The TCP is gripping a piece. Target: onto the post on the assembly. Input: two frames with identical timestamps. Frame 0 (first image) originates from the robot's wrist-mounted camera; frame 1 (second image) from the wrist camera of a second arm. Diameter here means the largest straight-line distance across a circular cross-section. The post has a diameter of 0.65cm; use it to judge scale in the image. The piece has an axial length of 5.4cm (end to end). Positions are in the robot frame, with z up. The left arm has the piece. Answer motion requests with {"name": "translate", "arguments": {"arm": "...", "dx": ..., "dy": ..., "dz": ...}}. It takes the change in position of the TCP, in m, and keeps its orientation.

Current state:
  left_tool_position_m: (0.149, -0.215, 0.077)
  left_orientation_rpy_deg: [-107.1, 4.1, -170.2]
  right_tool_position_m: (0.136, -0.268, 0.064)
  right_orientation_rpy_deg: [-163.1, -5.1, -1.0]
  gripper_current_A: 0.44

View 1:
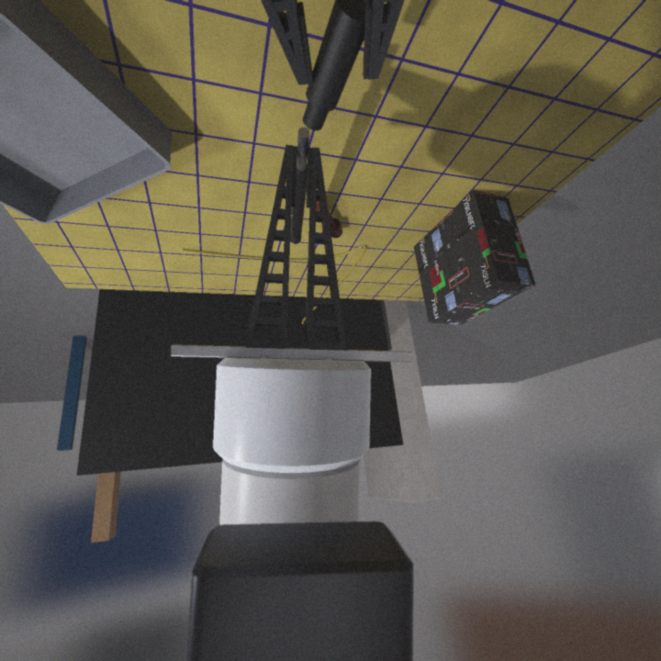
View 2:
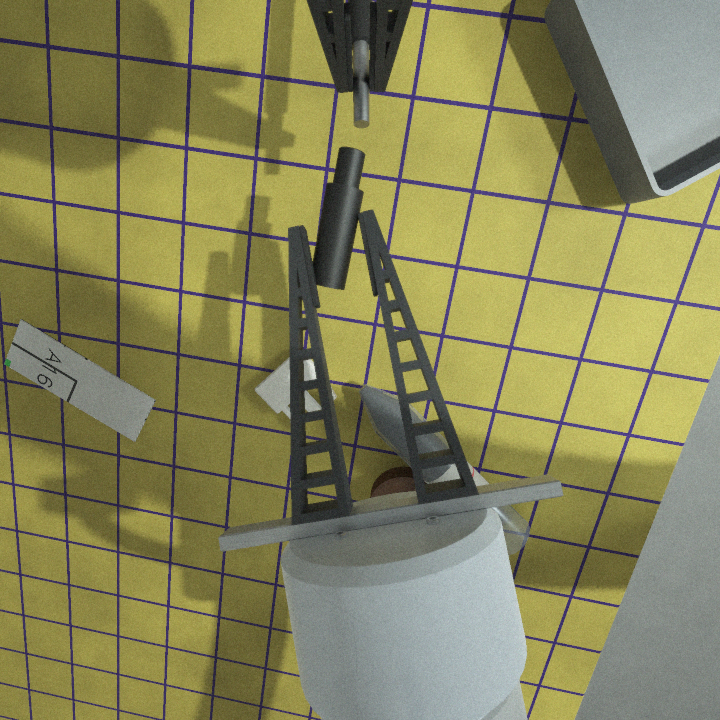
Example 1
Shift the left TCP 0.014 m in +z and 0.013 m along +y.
{"name": "translate", "arguments": {"arm": "left", "dx": 0.000, "dy": 0.013, "dz": 0.014}}
